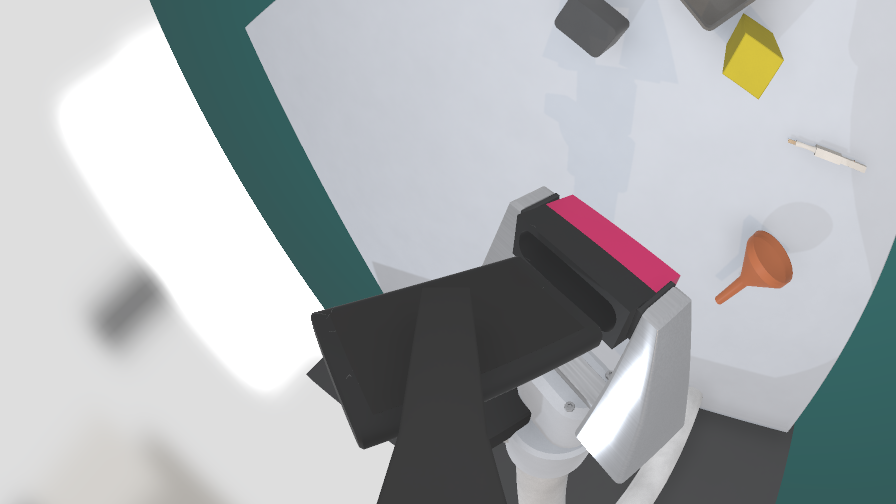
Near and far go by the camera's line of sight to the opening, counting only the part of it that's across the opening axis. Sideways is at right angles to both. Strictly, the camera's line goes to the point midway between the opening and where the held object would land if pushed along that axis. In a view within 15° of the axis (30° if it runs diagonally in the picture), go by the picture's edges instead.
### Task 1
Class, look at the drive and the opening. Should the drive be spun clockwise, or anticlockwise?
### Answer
clockwise
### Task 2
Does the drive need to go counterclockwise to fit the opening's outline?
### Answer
No
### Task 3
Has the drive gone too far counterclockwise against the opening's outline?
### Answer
Yes
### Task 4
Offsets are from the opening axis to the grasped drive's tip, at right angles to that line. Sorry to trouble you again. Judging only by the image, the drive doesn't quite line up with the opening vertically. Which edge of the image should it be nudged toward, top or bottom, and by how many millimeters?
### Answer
Top, 4 mm
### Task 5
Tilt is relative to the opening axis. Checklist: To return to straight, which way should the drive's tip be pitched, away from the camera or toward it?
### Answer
The tip should be pitched 4° toward the camera.
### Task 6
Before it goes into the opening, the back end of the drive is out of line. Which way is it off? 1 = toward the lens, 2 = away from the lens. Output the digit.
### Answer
1
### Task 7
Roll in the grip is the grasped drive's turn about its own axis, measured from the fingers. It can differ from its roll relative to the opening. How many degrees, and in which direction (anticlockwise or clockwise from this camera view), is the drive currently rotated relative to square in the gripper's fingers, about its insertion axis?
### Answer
5°, anticlockwise
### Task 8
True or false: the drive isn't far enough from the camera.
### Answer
True
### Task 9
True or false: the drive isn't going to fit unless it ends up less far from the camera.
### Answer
False
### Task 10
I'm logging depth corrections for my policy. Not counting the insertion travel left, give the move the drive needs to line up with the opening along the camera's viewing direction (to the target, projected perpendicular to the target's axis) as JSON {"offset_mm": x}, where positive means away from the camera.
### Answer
{"offset_mm": 2}
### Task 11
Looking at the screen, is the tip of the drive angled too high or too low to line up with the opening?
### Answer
Too low
